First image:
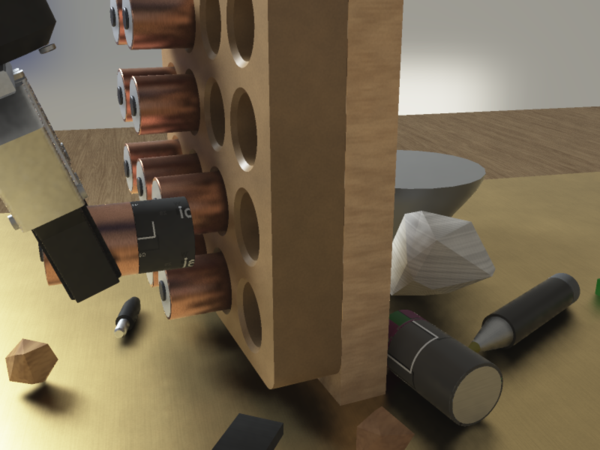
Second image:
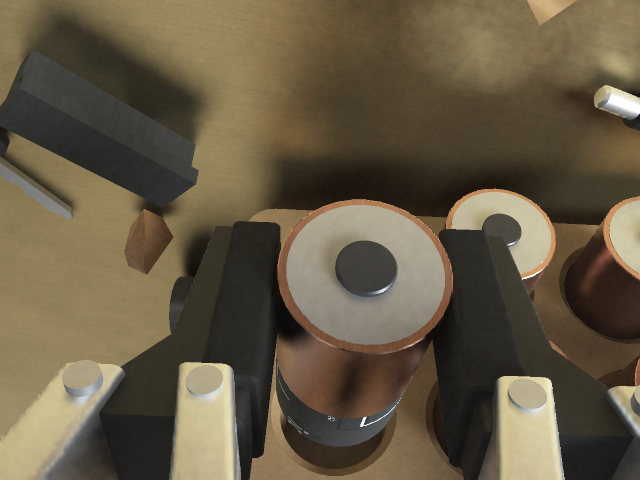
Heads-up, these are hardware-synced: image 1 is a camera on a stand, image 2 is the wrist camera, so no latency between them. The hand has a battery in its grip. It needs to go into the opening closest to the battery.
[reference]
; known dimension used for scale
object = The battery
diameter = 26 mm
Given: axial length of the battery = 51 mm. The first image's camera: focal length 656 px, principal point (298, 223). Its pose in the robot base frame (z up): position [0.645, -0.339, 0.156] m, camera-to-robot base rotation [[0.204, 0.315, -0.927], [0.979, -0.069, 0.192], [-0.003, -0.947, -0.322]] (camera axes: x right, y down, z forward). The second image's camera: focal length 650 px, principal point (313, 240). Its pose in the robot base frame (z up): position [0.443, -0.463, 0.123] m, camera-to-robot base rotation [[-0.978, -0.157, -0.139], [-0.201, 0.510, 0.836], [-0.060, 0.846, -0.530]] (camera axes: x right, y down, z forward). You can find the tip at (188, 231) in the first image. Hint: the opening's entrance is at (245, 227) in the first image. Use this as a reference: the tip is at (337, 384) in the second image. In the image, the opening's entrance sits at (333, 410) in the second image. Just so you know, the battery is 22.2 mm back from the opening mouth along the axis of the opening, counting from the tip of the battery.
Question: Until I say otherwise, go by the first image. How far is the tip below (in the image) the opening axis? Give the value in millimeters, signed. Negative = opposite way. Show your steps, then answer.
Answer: Tip at (188, 231), opening at (245, 227)
Gap along the axis ≈ 22.2 mm
Pushed straight in, it lands at (245, 223)
Its miss has a component of 3.5 px up in the image
Scale that way ≈ 2.63 px/mm
Offset = 3.5 / 2.63 = 1.3 mm
Answer: -1.3
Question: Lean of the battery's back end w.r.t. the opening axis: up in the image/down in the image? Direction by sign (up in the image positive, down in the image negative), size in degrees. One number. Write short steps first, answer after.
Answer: Tip at (188, 231)
50 mm back along its center line: (43, 248)
If it were straight, that would be at (43, 251)
The difference has a component of 2.8 px up in the image
At about 2.93 px/mm, that's 2.8 / 2.93 = 1.0 mm
Its back end leans asin(1.0 / 50) = 1° that way, so its tip points down in the image
Answer: +1
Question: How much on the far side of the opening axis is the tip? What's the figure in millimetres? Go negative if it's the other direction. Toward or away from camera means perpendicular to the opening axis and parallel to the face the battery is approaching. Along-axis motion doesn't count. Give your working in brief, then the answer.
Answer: The first image: tip at (188, 231), opening at (245, 227)
The second image: tip at (337, 384), opening at (333, 410)
Let g be the gap along the axis, d the offset away from the first image's camera, and s the offset downward in the first image
s ≈ -1.3 mm
In the first image it looks 21.1 mm out along the axis: 0.96 g + 0.3 d = 21.1
In the second image it looks 0.2 mm across the axis (right is positive): 0.92 d - 0.39 s = 0.2
Solving: g = 22.1 mm, d = -0.3 mm
Answer: -0.3
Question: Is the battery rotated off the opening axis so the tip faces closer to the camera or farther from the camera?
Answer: Closer
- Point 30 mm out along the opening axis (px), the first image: (167, 238)
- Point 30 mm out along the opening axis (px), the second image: (338, 365)
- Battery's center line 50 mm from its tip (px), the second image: (365, 270)
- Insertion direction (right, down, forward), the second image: [0.00, 0.53, 0.85]
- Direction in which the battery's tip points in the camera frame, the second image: [-0.05, 0.53, 0.85]
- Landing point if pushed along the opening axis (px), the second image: (334, 416)
